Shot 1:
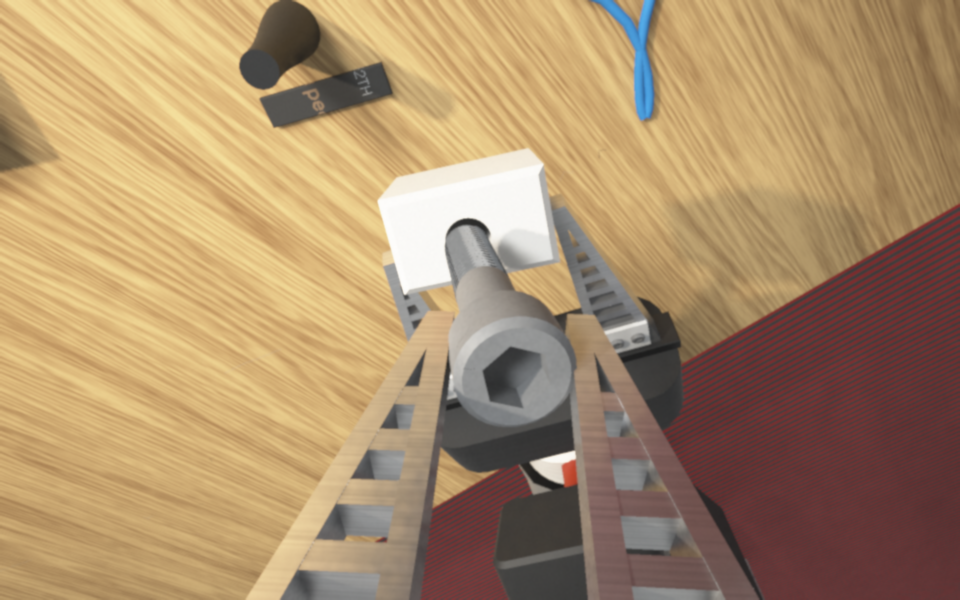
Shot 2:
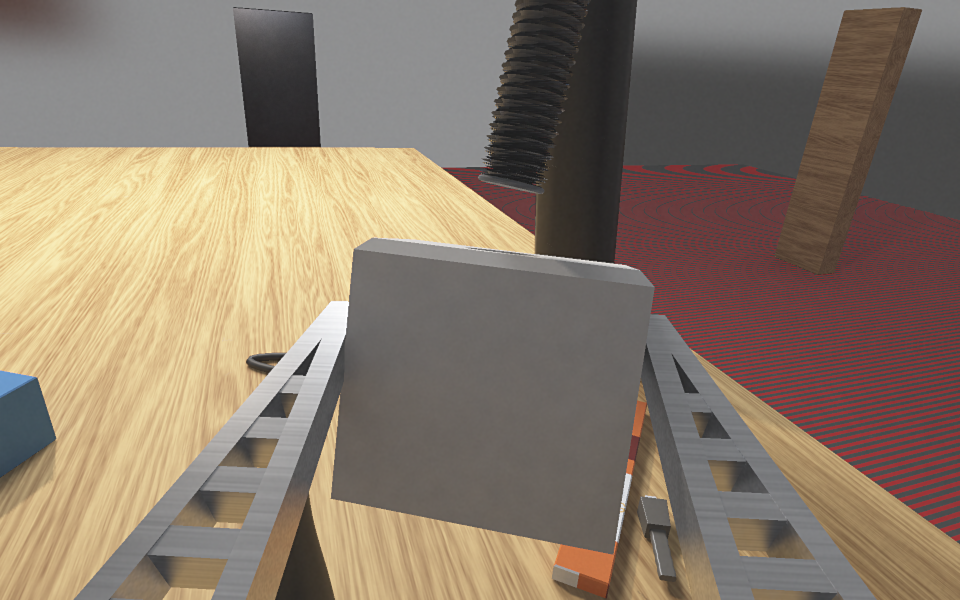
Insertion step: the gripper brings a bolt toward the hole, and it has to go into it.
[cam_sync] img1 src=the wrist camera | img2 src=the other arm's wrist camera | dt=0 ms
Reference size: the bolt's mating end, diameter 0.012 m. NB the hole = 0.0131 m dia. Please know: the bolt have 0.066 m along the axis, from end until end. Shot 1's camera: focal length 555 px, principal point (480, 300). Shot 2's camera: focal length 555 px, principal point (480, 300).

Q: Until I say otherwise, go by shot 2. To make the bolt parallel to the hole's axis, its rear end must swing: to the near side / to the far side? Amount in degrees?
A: 3.5 deg to the far side

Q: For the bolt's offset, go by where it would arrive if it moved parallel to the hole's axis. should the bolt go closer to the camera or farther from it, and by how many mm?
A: closer to the camera, 1.5 mm

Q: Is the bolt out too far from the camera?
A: Yes

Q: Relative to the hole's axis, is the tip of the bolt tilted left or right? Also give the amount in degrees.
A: 6.0 deg left
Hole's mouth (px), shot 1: (468, 241)
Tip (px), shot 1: (466, 246)
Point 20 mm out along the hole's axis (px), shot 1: (468, 262)
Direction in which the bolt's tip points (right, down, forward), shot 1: [-0.13, -0.38, 0.92]
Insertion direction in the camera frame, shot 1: [-0.01, -0.36, 0.93]
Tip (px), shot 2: (510, 187)
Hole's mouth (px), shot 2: (502, 251)
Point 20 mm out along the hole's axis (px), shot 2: (516, 132)
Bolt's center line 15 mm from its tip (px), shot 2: (531, 97)
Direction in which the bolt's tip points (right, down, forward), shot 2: [-0.22, 0.96, 0.18]
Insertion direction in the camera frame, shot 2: [-0.12, 0.99, 0.11]
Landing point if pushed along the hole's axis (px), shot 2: (502, 251)
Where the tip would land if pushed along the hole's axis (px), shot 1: (467, 236)
